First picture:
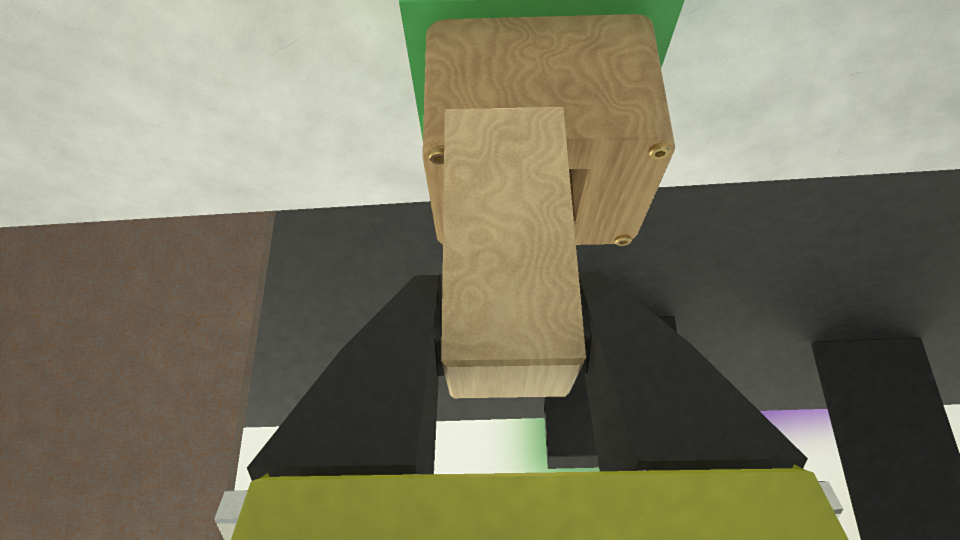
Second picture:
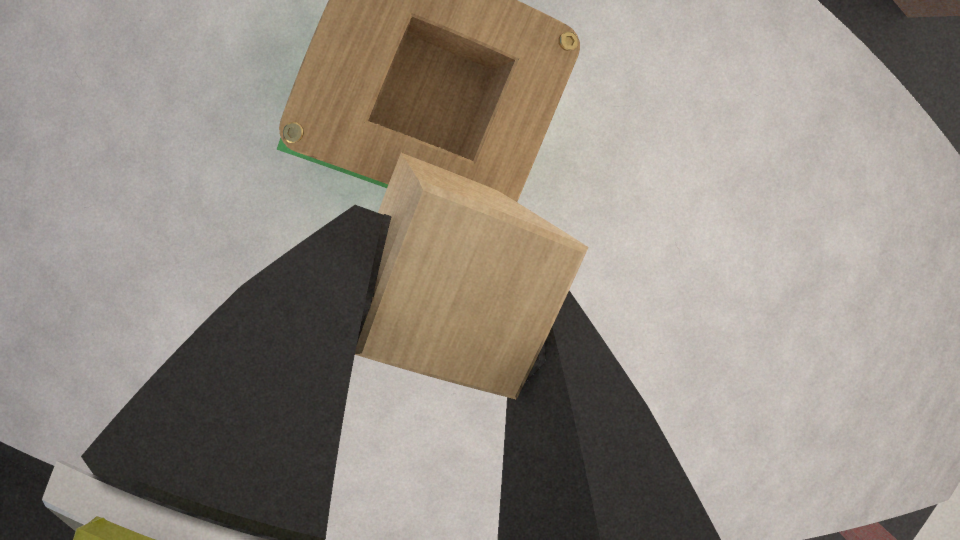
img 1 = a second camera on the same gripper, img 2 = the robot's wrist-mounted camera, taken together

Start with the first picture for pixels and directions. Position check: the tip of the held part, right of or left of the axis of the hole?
left
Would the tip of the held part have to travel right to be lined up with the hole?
yes
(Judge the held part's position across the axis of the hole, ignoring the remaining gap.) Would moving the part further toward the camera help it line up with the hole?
No
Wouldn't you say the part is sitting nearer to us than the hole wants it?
Yes
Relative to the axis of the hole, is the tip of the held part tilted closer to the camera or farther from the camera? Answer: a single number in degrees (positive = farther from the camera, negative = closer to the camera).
0
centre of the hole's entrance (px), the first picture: (532, 199)
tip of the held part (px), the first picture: (502, 141)
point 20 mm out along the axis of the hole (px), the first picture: (535, 249)
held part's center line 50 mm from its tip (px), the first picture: (508, 297)
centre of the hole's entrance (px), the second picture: (442, 88)
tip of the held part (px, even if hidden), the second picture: (430, 219)
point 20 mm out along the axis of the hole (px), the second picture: (452, 83)
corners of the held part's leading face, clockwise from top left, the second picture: (403, 157), (492, 192), (456, 277), (368, 247)
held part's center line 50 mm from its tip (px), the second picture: (453, 265)
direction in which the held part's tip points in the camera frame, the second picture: [-0.20, -0.29, 0.94]
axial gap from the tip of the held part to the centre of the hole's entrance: 3.7 mm
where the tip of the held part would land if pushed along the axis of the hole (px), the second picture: (429, 217)
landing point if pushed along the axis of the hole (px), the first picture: (502, 131)
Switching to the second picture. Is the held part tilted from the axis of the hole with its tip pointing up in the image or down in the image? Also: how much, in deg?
0°
